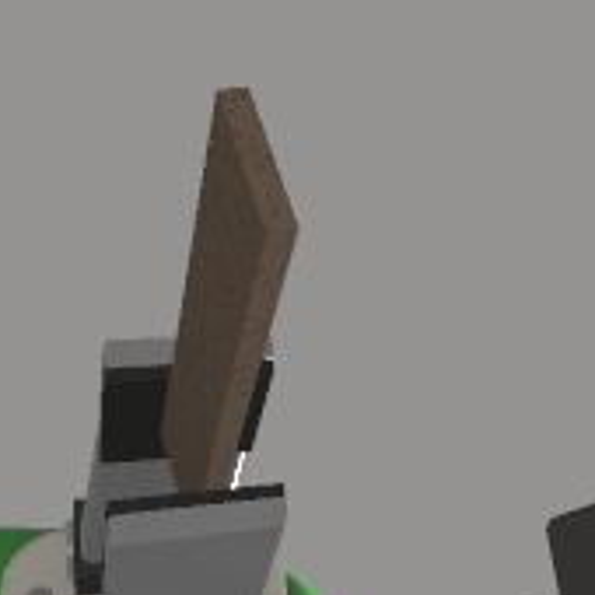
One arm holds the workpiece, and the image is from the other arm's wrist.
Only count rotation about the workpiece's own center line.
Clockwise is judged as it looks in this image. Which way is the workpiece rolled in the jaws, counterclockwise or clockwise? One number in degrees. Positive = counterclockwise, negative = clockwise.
11
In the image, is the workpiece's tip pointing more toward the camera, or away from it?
Toward
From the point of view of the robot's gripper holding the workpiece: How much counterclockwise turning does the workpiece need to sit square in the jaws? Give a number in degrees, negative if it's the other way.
11
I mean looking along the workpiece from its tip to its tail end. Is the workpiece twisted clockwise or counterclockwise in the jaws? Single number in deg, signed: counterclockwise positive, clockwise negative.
11
